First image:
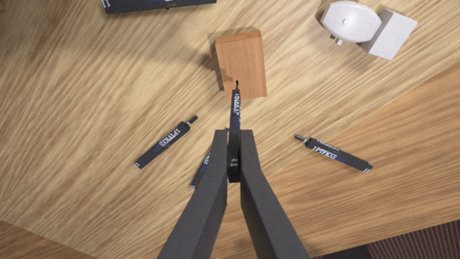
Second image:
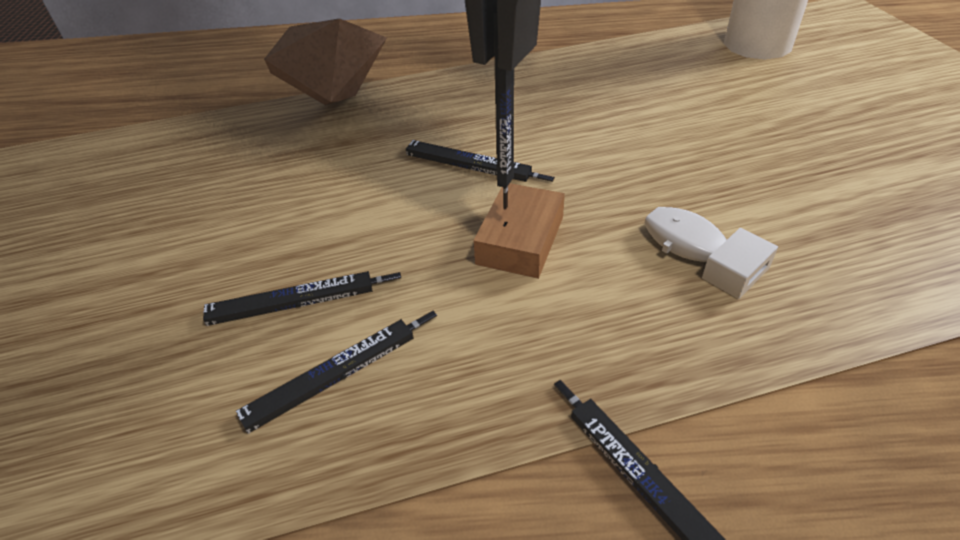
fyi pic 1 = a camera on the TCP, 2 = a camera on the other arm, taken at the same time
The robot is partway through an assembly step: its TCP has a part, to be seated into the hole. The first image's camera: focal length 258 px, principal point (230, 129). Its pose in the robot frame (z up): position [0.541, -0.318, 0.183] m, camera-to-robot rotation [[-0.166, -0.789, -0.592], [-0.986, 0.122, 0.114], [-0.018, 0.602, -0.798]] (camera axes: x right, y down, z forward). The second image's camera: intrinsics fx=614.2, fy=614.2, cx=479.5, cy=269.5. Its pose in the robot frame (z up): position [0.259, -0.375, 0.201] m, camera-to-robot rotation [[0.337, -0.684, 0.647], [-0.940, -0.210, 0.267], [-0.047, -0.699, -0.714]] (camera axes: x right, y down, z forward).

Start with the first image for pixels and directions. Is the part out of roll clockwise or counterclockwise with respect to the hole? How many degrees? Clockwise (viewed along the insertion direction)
Hard to tell from this view: somewhere between 12.0° clockwise and 27.0° counterclockwise. I'd look again from closer, or from another side.
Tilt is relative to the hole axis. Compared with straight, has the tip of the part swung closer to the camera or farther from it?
farther
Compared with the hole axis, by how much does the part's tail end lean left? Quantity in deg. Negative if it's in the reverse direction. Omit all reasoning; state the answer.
1.3
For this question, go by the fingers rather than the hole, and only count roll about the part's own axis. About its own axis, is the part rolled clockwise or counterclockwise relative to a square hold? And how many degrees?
Hard to tell from this view: probably between 5.0° clockwise and 34.0° counterclockwise. I'd look again from closer, or from another side.
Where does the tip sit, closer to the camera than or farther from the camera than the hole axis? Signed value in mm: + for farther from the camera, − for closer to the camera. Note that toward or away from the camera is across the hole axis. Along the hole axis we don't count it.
-1
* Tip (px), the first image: (237, 87)
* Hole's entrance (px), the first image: (237, 82)
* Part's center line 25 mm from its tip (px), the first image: (236, 104)
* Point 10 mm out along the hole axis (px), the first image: (237, 89)
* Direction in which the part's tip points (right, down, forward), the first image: [0.04, -0.55, 0.84]
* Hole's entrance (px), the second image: (505, 224)
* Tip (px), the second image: (505, 207)
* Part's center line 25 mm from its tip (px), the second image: (505, 158)
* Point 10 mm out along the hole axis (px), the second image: (504, 207)
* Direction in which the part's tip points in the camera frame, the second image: [0.03, 0.75, 0.66]
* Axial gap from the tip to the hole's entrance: 9 mm
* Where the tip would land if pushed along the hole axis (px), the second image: (506, 222)
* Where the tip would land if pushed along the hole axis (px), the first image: (236, 81)
